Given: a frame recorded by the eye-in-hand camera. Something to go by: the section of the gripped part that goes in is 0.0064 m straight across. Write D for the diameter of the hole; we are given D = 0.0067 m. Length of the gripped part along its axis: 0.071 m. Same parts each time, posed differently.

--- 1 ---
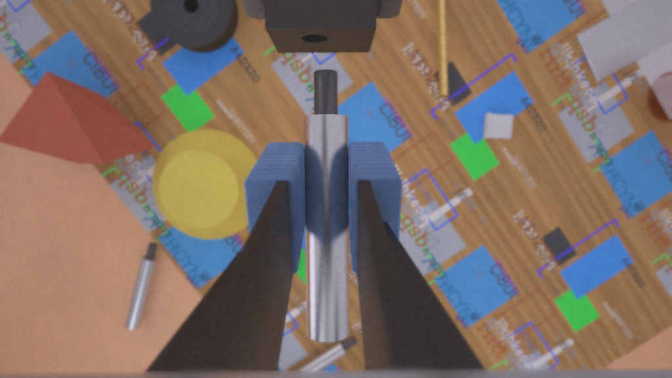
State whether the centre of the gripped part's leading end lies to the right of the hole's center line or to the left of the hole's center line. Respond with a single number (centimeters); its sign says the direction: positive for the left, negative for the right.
-0.3

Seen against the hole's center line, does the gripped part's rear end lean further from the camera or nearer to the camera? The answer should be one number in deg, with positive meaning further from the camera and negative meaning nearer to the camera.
0

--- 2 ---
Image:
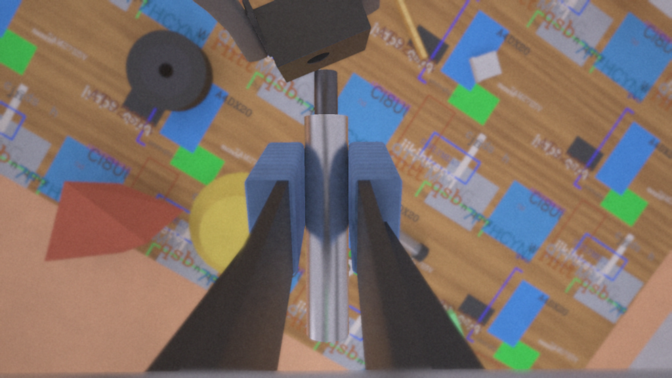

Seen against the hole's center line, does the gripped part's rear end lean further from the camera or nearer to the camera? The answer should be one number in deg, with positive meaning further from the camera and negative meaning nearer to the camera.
-2

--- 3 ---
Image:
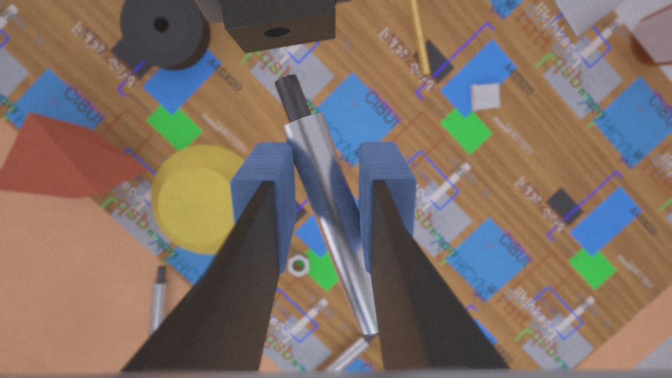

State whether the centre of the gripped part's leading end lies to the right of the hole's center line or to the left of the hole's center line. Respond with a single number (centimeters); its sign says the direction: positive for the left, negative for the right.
0.0

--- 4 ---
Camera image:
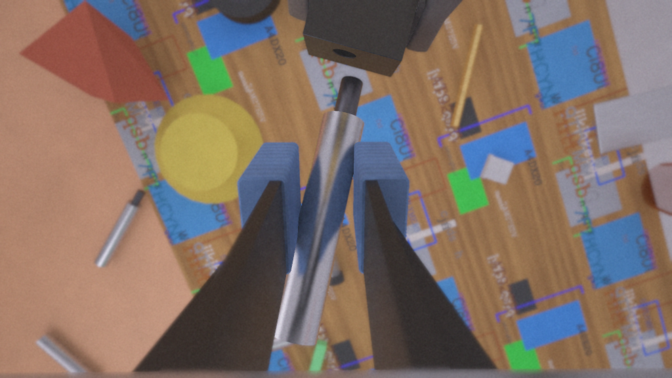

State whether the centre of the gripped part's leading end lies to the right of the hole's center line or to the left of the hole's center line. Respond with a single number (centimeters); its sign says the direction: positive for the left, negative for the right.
-0.4

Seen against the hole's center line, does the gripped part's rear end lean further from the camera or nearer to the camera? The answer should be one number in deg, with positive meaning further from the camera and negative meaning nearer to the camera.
-14

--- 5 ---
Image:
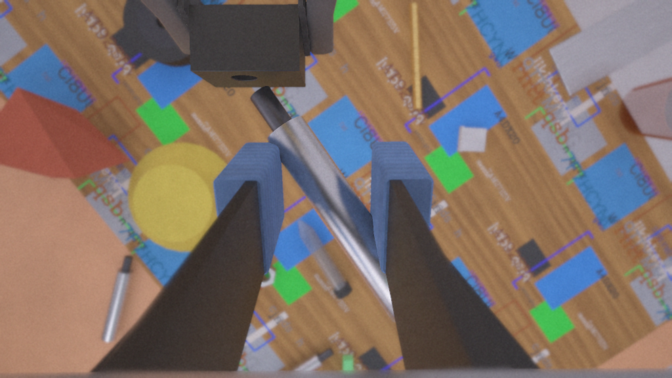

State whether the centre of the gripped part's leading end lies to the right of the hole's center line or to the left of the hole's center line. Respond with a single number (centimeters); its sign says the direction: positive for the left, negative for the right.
-0.4

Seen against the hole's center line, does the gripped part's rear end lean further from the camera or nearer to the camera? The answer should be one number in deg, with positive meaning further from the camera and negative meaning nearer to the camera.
-11

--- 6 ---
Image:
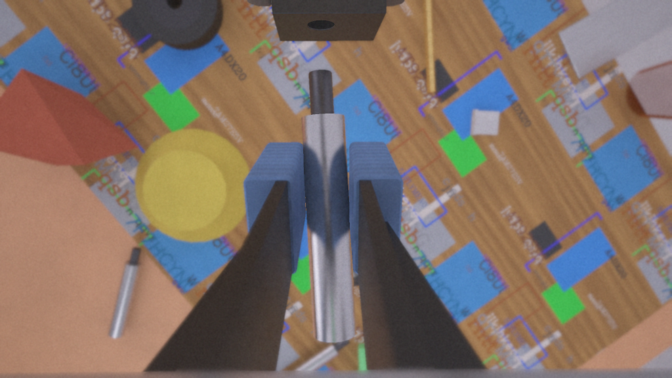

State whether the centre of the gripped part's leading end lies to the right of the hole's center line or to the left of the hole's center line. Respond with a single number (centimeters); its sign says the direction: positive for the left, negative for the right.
+0.1

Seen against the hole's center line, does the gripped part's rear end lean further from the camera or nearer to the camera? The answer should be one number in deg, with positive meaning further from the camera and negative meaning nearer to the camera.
-1

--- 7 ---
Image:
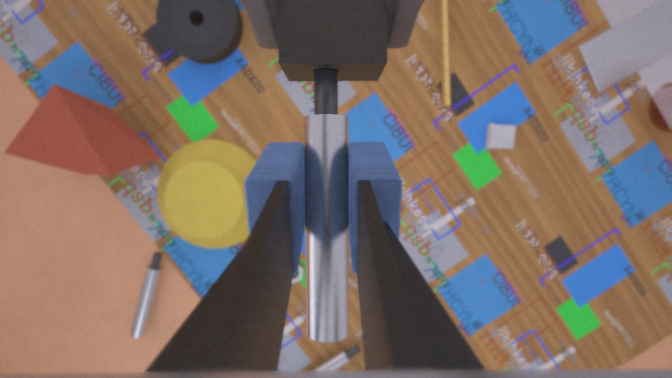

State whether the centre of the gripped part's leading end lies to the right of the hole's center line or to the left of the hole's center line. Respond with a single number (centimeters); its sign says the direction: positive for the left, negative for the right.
0.0

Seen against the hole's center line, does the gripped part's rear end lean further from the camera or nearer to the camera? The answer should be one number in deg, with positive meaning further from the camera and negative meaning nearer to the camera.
0

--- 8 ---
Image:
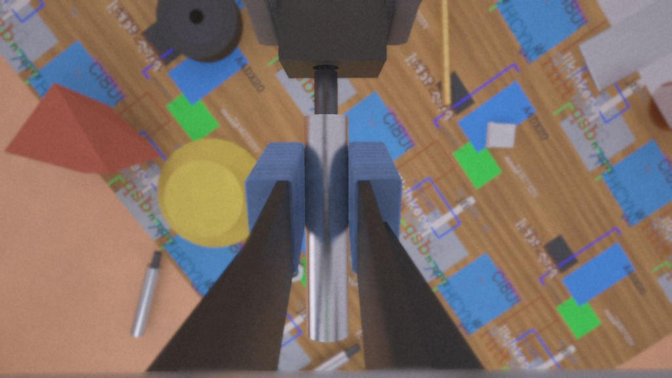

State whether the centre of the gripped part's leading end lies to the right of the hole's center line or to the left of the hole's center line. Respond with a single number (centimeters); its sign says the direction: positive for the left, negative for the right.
0.0

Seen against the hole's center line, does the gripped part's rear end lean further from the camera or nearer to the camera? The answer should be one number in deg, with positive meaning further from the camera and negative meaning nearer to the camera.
0
